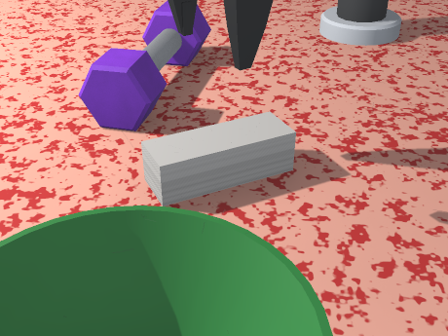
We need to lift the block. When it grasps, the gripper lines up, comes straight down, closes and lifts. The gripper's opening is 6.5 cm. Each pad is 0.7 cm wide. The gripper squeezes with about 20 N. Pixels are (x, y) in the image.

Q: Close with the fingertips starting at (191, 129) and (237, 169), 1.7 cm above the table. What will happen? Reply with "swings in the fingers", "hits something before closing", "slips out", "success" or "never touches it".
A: success
